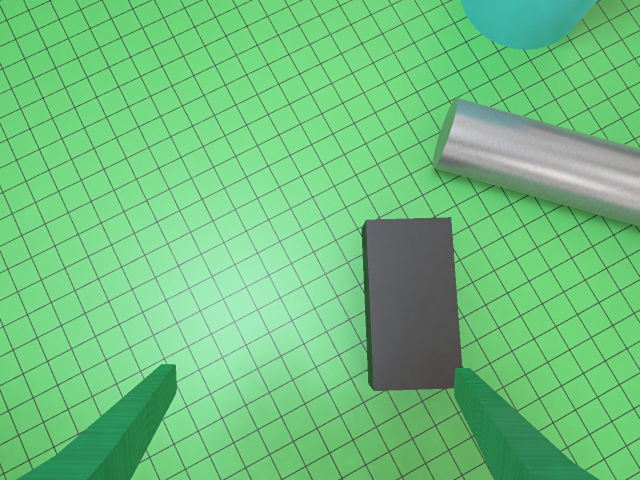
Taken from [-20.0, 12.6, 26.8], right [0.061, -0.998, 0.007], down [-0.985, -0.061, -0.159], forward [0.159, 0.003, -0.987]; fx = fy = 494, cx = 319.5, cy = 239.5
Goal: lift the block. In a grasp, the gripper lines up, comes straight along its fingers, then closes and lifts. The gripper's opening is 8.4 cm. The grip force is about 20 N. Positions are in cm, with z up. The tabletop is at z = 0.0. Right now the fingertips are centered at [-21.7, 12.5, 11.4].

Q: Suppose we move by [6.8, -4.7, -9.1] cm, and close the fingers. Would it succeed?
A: Yes.

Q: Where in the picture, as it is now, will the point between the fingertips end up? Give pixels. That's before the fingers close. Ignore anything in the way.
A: [417, 224]

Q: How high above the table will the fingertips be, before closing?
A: 2.3 cm
